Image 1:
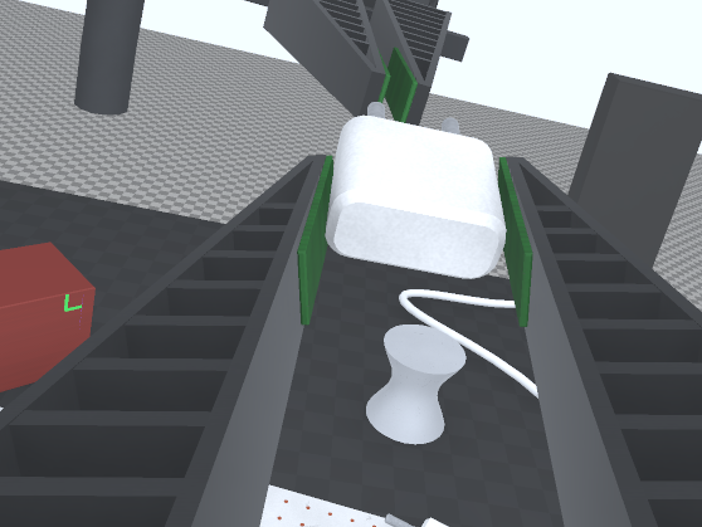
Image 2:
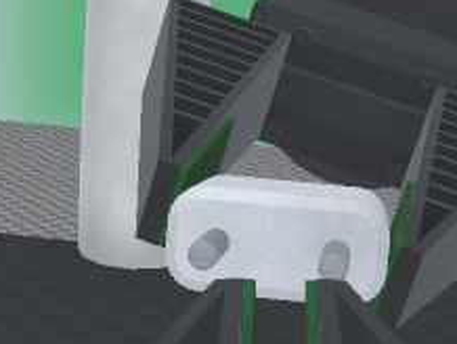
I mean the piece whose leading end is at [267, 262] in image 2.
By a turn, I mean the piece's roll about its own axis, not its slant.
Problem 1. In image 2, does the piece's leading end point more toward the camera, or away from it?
Toward

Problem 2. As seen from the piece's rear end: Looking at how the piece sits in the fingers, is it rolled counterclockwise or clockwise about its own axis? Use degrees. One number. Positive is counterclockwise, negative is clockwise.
-14
